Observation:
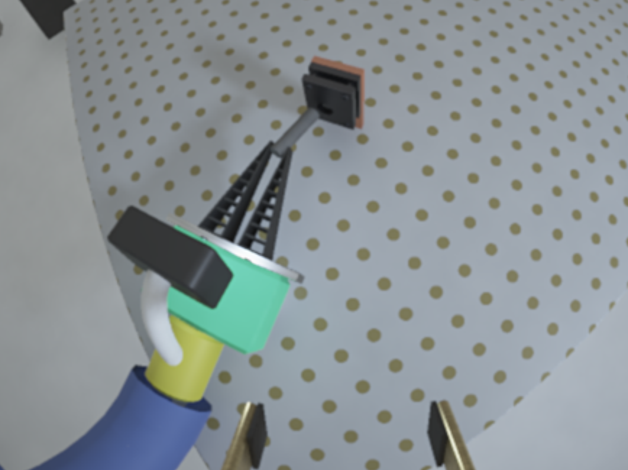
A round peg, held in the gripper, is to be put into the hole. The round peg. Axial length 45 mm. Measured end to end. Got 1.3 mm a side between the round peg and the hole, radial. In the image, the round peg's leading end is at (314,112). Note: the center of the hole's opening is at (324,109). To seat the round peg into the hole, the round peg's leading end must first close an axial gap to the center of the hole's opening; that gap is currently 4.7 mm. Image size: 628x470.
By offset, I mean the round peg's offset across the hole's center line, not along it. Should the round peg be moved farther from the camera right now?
No
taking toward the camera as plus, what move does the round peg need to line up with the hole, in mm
+3.8 mm
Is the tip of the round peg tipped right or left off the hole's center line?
right
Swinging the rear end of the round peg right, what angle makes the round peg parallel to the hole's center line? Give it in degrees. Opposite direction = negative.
14
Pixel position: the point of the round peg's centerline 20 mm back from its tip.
(297,130)
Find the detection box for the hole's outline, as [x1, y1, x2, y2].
[316, 103, 333, 114]
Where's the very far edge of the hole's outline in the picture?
(322,113)
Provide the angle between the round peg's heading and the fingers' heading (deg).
16
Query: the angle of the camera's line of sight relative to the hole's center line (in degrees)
60
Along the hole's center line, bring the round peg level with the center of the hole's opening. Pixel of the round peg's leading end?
(316,107)
